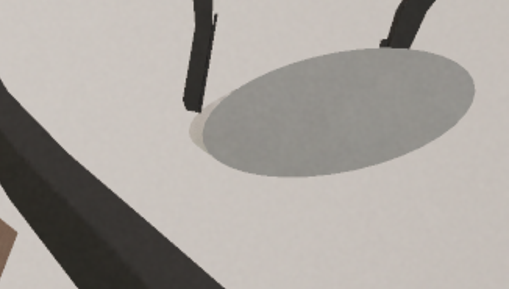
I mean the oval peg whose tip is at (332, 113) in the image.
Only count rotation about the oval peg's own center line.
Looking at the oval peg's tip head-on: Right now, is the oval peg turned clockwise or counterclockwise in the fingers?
Counterclockwise
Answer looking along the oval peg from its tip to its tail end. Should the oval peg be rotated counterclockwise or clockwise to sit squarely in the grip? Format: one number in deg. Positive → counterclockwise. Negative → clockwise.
-26
